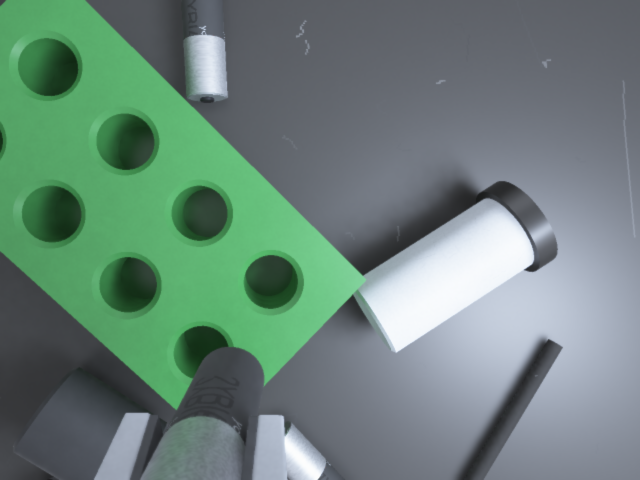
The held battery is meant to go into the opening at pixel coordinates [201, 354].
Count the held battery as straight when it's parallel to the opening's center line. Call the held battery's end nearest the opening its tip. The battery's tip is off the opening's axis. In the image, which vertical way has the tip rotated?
Up
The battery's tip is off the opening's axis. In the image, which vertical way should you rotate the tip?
Down
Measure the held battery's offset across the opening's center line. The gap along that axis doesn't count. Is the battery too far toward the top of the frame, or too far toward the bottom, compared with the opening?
Too far toward the top
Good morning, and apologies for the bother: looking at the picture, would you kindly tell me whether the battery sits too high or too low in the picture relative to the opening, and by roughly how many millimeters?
Too high, by 6 mm
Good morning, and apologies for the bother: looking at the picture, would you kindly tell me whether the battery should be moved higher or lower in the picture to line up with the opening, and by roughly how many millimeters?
Lower, by 6 mm
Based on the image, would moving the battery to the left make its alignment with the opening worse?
No
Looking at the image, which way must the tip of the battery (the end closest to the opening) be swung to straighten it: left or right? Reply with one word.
left
